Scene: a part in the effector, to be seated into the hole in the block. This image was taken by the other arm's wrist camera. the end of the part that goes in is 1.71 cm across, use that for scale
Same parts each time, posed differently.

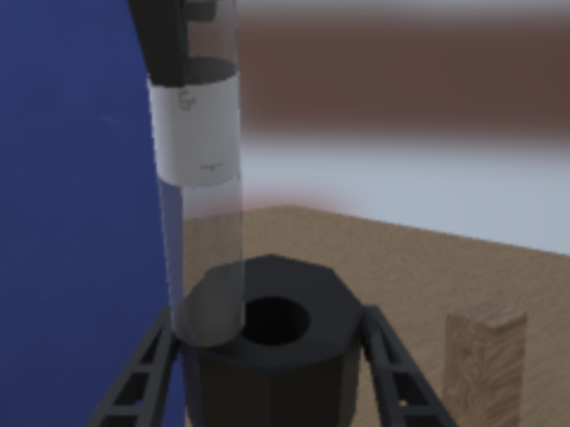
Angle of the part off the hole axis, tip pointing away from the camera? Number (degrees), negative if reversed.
0.0
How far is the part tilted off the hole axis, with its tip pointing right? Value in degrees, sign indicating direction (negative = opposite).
0.0
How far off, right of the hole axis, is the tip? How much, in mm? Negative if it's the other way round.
-16
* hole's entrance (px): [272, 320]
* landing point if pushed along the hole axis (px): [209, 339]
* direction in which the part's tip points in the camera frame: [0.00, 0.87, 0.50]

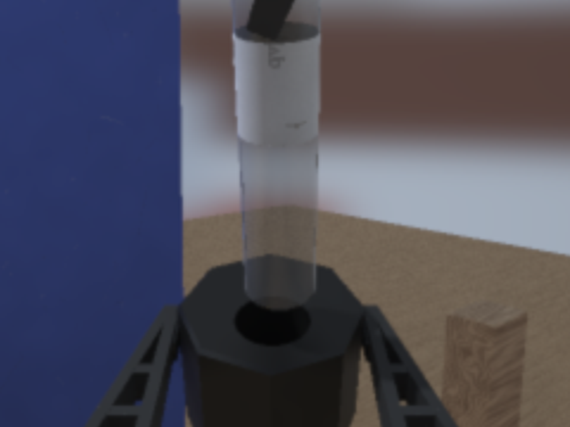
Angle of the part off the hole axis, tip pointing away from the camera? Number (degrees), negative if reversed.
-1.1
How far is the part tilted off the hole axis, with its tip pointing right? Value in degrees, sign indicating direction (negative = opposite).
1.1
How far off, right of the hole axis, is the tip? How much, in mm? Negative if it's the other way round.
2
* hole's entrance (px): [272, 320]
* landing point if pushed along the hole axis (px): [280, 320]
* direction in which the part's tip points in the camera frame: [0.02, 0.87, 0.48]

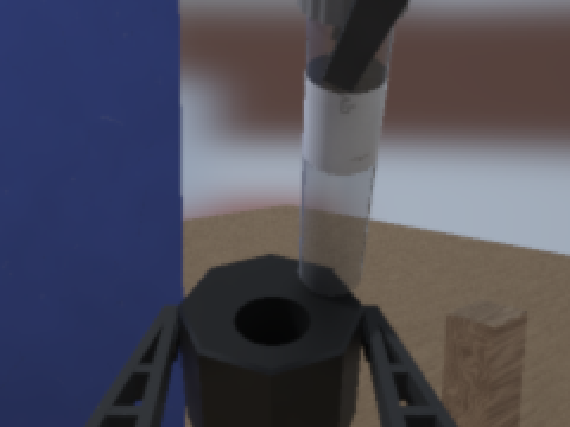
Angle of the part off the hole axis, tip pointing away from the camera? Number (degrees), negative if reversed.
11.9
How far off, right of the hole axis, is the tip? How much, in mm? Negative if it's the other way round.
15
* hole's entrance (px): [272, 320]
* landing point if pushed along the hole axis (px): [329, 279]
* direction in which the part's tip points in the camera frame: [0.00, 0.74, 0.67]

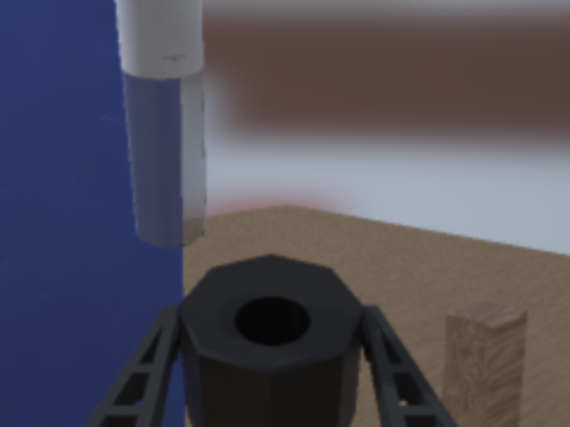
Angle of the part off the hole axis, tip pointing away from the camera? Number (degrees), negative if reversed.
0.3
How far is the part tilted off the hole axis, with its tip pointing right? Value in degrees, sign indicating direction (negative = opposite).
-1.6
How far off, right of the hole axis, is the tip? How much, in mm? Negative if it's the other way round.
-24
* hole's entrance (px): [272, 320]
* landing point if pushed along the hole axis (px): [178, 300]
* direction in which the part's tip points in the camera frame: [-0.03, 0.86, 0.50]

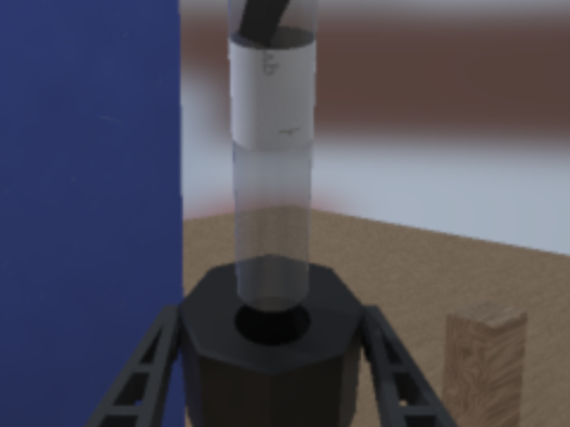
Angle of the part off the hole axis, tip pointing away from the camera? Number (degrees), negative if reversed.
0.0
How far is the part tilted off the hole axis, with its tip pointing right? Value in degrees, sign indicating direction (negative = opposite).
0.0
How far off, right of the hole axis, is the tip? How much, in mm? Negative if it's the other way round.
0
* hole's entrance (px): [272, 320]
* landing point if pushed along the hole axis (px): [272, 320]
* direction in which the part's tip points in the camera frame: [0.00, 0.87, 0.50]

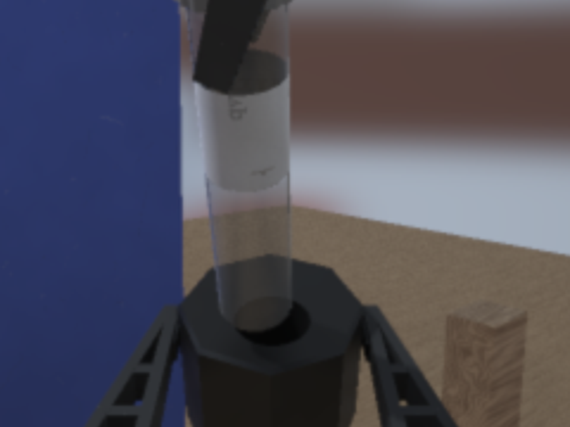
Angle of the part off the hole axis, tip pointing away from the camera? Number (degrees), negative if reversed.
10.0
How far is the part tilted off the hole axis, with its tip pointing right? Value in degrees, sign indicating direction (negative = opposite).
1.6
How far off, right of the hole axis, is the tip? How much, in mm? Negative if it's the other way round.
-4
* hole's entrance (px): [272, 320]
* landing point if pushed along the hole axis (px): [255, 331]
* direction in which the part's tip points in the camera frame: [0.03, 0.76, 0.64]
